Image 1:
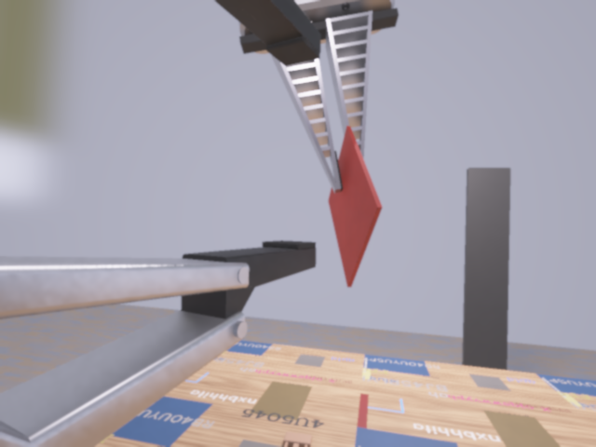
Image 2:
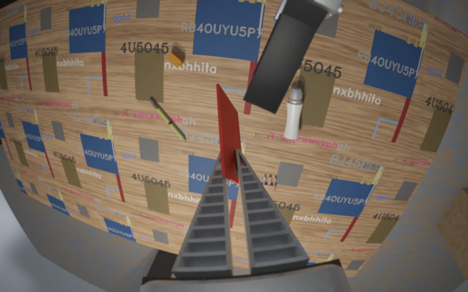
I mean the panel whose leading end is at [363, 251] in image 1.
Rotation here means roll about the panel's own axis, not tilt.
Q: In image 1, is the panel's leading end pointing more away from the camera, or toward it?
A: Toward
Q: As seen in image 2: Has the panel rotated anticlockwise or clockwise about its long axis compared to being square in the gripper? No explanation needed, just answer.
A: Anticlockwise
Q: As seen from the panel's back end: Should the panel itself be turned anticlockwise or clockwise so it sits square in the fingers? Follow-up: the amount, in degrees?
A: 16° clockwise
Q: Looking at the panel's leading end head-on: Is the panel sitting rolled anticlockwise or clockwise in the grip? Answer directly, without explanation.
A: Clockwise
